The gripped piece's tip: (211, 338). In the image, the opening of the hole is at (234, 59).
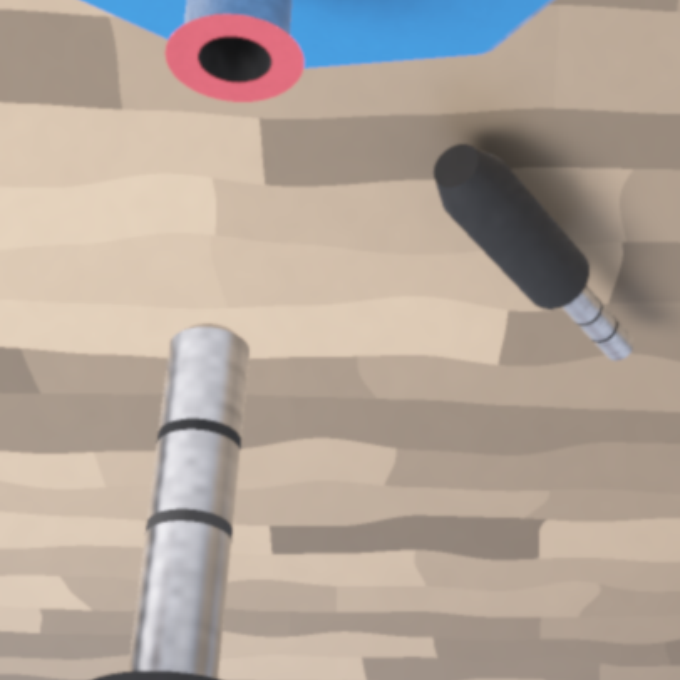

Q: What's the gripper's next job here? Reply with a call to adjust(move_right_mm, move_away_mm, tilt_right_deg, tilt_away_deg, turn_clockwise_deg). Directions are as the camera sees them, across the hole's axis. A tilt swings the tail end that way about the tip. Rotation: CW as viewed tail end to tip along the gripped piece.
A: adjust(0.0, 0.0, 1, 2, 0)
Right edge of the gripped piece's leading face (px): (238, 340)
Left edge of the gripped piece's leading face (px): (183, 335)
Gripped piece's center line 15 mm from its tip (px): (191, 508)
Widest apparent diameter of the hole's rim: 75 px
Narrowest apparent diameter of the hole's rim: 46 px
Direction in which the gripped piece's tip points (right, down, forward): [0.02, -0.85, 0.53]
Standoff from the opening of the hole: 28.2 mm
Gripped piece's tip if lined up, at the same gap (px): (211, 338)
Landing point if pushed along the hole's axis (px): (234, 59)
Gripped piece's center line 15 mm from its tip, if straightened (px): (196, 512)
